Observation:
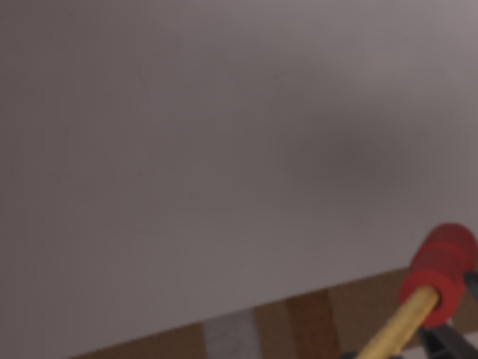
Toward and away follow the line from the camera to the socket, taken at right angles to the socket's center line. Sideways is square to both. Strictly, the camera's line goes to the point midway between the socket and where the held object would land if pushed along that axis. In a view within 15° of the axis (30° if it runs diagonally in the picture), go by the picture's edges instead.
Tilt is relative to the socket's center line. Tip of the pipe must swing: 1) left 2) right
1
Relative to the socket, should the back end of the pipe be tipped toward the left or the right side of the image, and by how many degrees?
Toward the right side, 6 degrees
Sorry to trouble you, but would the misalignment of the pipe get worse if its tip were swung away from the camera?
No
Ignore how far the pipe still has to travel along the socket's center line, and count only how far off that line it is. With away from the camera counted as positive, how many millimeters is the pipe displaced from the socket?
-1.5 mm
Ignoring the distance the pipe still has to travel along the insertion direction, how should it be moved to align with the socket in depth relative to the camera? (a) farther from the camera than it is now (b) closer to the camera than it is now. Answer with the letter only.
a
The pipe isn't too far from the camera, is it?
No, it isn't.
